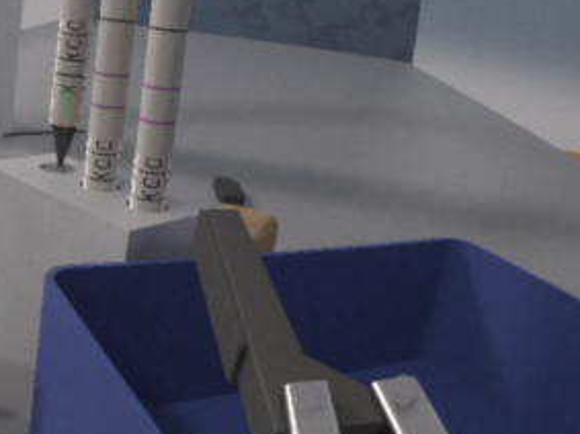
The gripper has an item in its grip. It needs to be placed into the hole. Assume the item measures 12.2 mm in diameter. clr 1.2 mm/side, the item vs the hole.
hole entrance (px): (58, 167)
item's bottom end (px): (59, 167)
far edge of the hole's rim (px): (58, 162)
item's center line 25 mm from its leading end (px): (67, 103)
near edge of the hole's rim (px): (57, 173)
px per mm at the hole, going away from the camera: 0.7
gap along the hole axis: 0 mm
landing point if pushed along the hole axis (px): (59, 167)
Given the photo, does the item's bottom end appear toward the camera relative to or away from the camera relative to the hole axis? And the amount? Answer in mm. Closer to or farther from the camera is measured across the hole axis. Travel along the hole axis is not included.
Can't tell exactly from this view: probably between 8 mm toward and 4 mm away. I'd look again from closer, or from another side.
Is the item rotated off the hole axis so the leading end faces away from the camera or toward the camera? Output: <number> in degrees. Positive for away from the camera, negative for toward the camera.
+2.1
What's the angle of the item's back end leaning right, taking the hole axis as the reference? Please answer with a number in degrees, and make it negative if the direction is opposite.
+1.3
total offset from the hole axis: 1 mm
